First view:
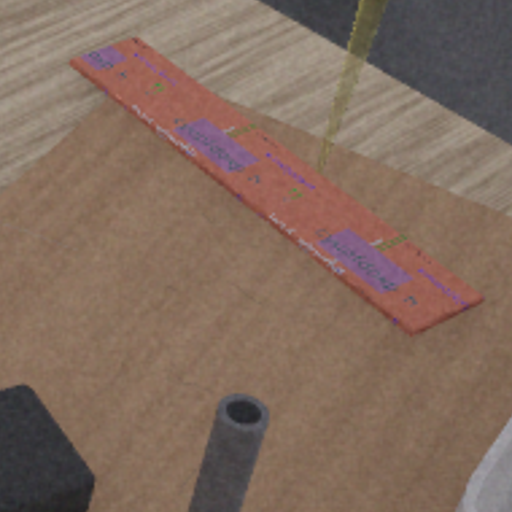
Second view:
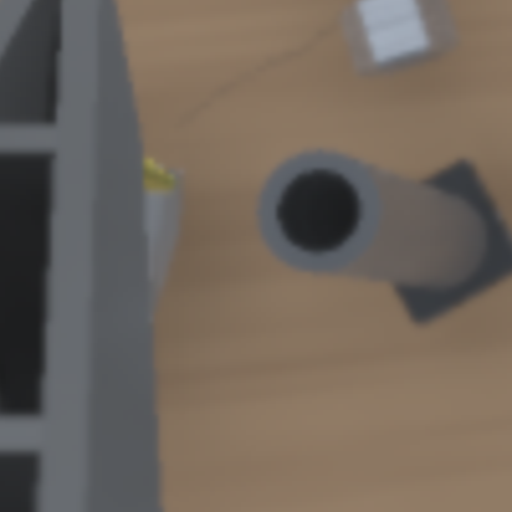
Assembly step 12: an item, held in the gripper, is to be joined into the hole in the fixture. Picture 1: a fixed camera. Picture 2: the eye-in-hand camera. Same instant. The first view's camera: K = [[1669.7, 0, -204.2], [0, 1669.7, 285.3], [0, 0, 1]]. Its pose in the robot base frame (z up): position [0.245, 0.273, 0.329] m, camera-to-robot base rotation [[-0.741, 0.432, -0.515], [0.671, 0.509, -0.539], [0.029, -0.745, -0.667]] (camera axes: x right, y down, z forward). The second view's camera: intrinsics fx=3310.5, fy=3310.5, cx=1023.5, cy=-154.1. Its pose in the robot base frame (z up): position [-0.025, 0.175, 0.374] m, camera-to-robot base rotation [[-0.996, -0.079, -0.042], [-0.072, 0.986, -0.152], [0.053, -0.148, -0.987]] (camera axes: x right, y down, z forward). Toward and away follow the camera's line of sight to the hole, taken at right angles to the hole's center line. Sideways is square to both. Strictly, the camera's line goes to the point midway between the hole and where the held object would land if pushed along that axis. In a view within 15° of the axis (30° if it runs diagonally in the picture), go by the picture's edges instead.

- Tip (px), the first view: (318, 172)
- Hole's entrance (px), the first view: (243, 412)
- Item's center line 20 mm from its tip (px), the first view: (350, 74)
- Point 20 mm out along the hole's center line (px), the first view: (265, 339)
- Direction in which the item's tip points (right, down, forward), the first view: [-0.07, 0.77, 0.64]
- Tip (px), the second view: (167, 183)
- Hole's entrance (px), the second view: (319, 210)
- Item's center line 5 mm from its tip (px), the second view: (156, 179)
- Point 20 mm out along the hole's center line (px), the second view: (278, 200)
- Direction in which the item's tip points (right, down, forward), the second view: [-0.11, 0.15, 0.98]
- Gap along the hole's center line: 60.6 mm
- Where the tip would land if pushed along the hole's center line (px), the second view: (314, 218)
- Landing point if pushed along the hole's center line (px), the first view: (245, 414)
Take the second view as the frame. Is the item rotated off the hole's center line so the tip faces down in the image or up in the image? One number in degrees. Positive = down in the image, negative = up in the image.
0
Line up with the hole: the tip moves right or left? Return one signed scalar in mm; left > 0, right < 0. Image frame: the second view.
-0.4
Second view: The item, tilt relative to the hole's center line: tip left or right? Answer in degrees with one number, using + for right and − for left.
-3
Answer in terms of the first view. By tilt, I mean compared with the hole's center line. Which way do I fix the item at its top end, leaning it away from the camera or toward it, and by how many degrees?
Toward the camera, 3°
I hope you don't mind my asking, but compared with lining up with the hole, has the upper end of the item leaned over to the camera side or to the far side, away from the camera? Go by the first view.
Far side
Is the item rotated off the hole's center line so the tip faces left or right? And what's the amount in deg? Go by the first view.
1° left
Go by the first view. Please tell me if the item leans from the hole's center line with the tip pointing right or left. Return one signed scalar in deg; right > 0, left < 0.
-1
